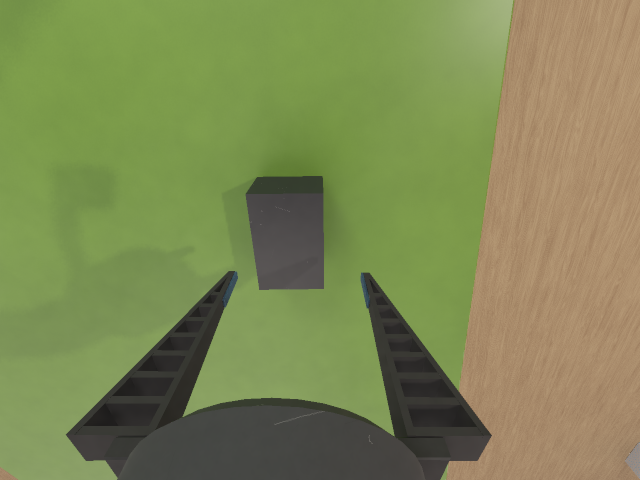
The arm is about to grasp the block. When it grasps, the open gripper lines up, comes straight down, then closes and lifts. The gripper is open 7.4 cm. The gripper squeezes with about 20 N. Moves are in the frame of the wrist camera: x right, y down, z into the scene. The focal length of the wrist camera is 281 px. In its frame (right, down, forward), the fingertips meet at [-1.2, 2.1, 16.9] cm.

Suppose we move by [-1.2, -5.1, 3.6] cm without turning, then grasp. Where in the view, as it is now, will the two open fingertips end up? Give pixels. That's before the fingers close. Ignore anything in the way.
[235, 198] and [337, 199]

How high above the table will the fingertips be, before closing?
2.8 cm

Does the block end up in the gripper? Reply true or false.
true

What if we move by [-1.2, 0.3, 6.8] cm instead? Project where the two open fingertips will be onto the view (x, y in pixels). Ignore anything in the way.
[246, 268] and [334, 269]

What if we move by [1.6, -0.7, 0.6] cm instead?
[266, 262] and [384, 263]

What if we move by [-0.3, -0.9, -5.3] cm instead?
[192, 269] and [371, 270]

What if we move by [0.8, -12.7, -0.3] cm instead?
[250, 61] and [374, 63]

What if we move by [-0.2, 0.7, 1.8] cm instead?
[242, 282] and [353, 283]

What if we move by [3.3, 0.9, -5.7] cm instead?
[277, 316] and [463, 317]

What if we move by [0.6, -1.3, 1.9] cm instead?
[254, 252] and [365, 253]

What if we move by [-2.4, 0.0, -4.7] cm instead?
[150, 288] and [321, 289]
